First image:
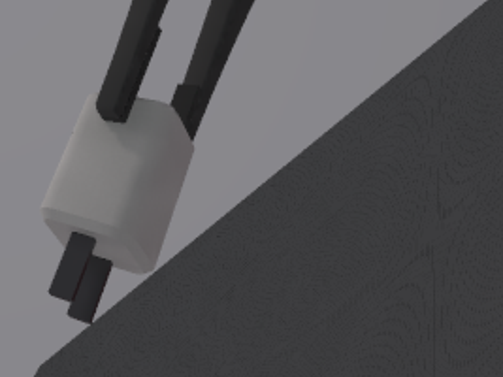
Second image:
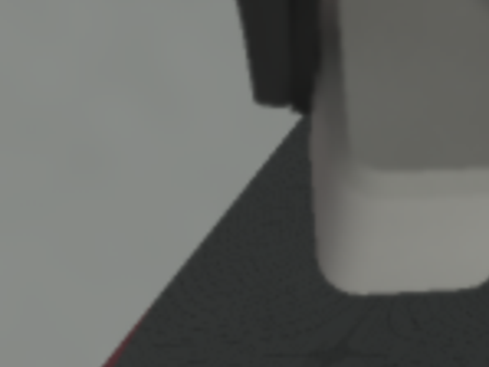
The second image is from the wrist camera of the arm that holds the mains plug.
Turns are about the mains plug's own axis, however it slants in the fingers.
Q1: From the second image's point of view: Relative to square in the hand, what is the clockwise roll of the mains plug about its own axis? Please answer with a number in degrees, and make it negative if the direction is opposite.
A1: -8.0
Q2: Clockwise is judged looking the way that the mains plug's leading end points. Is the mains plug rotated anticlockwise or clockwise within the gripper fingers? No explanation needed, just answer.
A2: Anticlockwise
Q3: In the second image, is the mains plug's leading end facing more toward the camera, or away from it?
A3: Away
